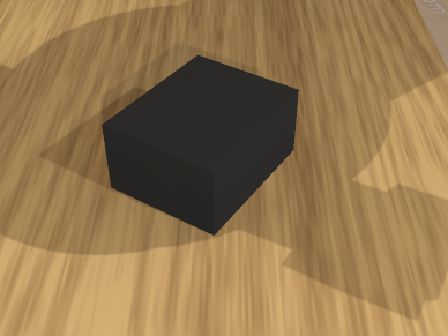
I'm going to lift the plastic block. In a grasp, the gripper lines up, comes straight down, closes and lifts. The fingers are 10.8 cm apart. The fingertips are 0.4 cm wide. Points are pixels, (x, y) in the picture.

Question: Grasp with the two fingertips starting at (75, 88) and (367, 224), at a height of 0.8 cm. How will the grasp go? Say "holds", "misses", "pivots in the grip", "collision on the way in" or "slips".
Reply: holds
